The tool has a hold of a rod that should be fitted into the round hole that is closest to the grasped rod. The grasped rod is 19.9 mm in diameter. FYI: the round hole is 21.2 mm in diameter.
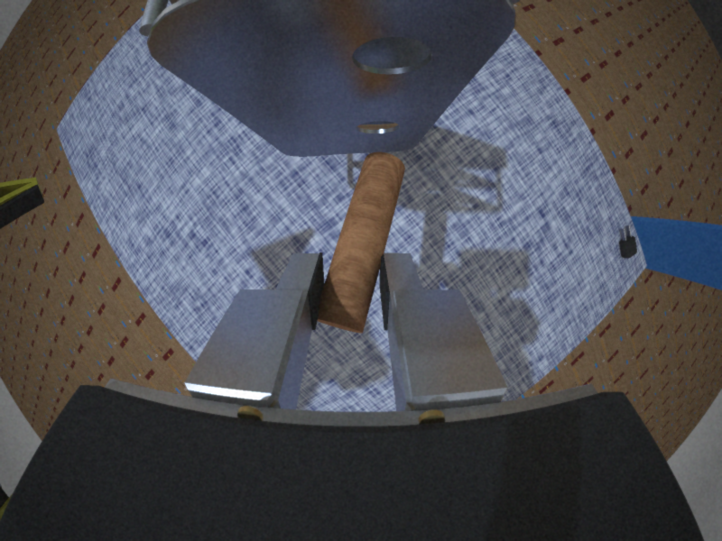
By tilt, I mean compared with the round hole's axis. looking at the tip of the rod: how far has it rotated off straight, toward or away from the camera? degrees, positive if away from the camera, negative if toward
+28°
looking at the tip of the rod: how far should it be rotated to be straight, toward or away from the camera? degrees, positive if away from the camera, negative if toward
-28°
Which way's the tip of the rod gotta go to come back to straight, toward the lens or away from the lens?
Toward
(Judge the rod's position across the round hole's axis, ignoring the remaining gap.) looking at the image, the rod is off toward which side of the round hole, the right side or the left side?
the right side
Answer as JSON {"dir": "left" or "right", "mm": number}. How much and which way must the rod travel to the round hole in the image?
{"dir": "left", "mm": 2.2}
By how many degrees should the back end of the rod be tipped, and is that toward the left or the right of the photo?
15°, toward the right.
